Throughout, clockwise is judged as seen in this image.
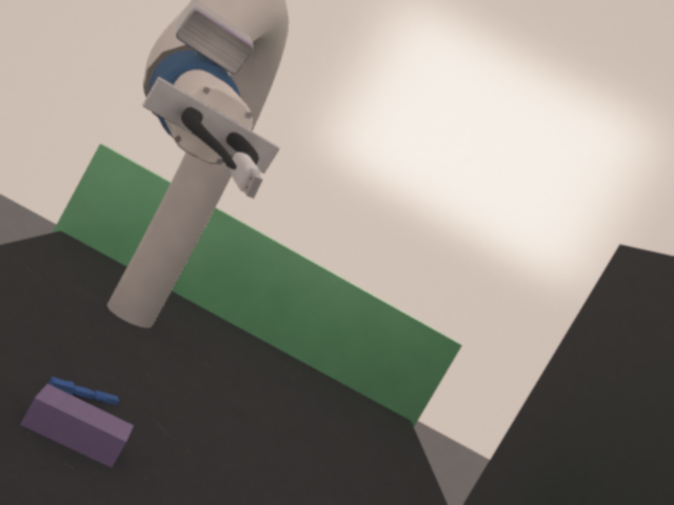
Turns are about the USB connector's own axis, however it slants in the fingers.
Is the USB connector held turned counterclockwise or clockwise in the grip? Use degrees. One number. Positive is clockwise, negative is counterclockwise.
-7
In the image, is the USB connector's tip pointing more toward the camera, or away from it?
Toward
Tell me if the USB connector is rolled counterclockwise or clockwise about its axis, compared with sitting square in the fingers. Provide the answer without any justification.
Counterclockwise
